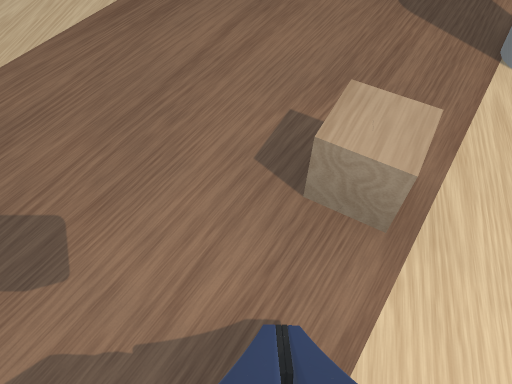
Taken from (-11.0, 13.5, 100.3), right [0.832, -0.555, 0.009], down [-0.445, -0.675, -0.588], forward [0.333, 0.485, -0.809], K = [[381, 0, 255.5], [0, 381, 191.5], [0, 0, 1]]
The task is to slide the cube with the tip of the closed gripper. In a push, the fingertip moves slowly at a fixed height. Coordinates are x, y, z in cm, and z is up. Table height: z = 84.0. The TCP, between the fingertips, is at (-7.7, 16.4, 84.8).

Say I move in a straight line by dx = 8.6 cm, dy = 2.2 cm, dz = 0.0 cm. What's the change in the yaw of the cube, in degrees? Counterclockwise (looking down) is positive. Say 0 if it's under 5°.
29

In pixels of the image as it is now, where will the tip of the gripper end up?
(394, 200)

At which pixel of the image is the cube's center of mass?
(368, 156)
